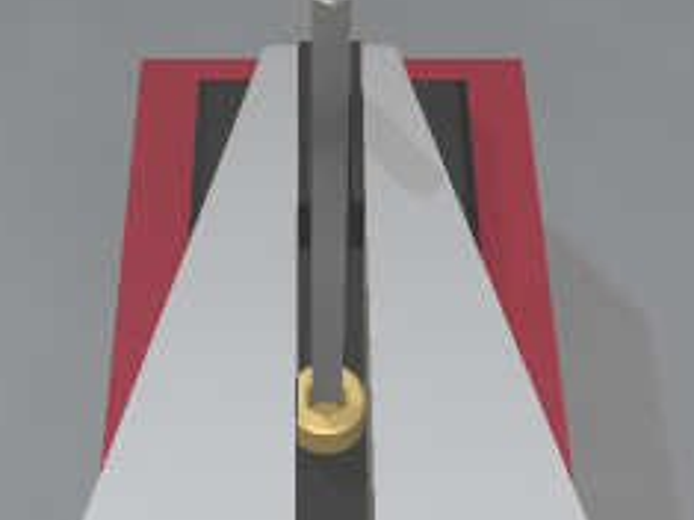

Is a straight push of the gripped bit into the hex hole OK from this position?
Yes. It's lined up and straight, so slide it straight in.
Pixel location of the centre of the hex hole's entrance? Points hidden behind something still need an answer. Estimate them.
(326, 396)
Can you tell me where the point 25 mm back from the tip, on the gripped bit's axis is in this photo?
(328, 230)
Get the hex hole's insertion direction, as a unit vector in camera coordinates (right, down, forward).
[0.00, 0.72, 0.69]
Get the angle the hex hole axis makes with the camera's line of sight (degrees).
30
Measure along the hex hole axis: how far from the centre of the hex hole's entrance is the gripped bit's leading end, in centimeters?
0.10 cm
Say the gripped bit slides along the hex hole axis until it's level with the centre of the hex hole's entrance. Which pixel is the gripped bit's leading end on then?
(326, 395)
